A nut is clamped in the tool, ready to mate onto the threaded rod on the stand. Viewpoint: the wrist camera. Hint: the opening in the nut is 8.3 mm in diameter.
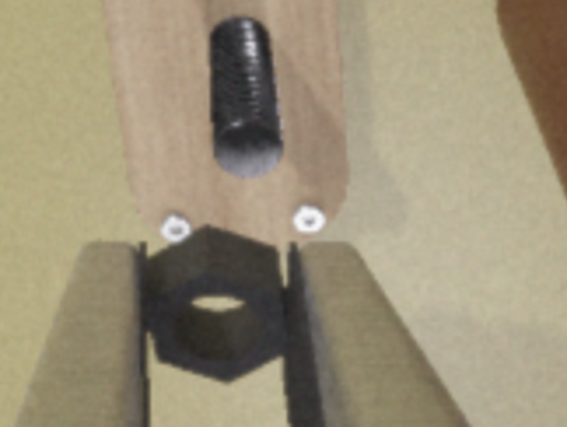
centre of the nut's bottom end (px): (217, 278)
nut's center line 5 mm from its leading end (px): (217, 315)
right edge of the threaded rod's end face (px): (283, 149)
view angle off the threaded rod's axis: 35.3°
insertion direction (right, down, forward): [0.07, -0.45, 0.89]
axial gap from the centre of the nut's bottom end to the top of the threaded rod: 19.0 mm
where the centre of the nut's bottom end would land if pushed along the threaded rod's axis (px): (212, 164)
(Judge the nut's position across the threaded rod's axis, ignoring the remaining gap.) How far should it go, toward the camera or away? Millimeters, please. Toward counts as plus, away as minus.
+1.6 mm
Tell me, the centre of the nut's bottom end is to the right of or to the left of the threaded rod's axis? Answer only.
left
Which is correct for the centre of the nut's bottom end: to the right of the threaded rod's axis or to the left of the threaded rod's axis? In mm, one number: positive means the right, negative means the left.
-4.0
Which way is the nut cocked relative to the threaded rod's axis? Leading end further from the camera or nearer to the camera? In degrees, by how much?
3.4° nearer
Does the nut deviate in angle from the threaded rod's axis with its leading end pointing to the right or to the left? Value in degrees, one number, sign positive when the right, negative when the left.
1.7
